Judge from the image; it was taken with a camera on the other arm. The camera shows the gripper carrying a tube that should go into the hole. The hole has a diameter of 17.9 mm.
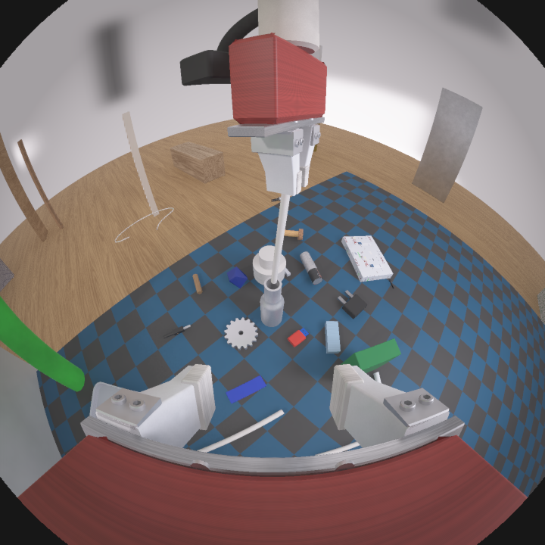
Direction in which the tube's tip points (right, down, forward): [-0.08, 0.61, 0.79]
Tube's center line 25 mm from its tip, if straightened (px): (274, 269)
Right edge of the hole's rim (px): (279, 284)
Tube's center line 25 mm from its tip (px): (275, 269)
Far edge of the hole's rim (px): (273, 278)
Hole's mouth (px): (272, 283)

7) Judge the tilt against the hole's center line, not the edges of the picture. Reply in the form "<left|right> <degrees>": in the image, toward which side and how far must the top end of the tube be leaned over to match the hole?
left 3

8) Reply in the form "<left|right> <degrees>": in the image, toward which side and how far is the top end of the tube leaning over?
right 3
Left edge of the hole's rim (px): (266, 283)
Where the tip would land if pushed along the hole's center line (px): (273, 282)
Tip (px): (273, 281)
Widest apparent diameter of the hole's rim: 14 px
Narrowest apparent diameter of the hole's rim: 11 px

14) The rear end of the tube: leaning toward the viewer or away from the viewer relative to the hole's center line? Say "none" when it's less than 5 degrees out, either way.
none
